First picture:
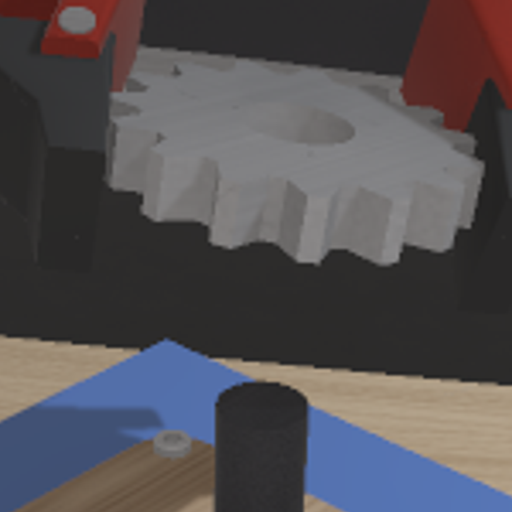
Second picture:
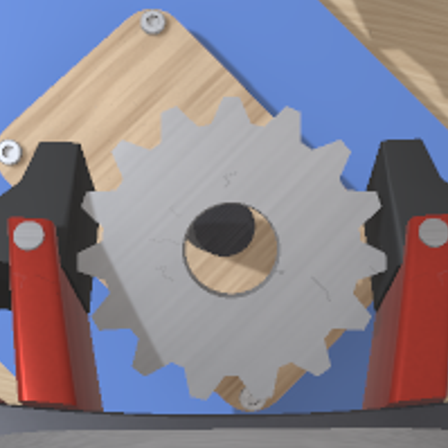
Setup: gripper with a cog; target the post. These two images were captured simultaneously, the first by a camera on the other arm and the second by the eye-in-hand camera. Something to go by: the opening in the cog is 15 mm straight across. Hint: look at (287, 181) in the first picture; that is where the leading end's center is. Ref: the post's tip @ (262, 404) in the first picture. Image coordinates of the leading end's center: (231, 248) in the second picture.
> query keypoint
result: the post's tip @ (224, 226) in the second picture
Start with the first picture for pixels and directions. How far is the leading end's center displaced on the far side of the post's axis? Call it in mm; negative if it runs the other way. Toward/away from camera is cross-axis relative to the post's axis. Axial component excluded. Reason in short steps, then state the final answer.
Leading end at (287, 181), post at (262, 404)
Gap along the axis ≈ 31.2 mm
Pushed straight on, it lands at (279, 390)
Its miss has a component of 14.7 px further from the camera
Scale that way ≈ 3.74 px/mm
Offset = 14.7 / 3.74 = 3.9 mm
Final answer: 3.9
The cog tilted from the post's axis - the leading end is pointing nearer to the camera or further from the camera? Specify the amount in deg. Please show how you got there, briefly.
If it were straight, the cog would be seen about 68° from end-on
It's seen about 69° from end-on
Its rear end leans 69 - 68 = 1° further from the camera, so its leading end points nearer to the camera
Final answer: nearer, 1°
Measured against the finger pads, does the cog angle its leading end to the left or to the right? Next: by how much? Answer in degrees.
0°
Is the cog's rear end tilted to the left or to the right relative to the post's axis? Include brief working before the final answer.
Leading end at (287, 181)
10 mm back along its center line: (299, 108)
If it were straight, that would be at (289, 108)
The difference has a component of 9.8 px to the right
At about 7.94 px/mm, that's 9.8 / 7.94 = 1.2 mm
Its rear end leans asin(1.2 / 10) = 7° that way, so its leading end points to the left
Final answer: right
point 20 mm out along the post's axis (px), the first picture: (267, 272)
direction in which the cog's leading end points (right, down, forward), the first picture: [-0.13, 0.89, 0.43]
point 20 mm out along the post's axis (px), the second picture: (237, 226)
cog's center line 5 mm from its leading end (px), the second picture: (231, 249)
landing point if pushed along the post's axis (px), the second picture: (212, 243)
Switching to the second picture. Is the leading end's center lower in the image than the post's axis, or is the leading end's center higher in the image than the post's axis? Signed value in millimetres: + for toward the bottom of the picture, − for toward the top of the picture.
3.7
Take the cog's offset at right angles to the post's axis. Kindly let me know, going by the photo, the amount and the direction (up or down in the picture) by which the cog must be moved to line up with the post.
Up, 3.7 mm
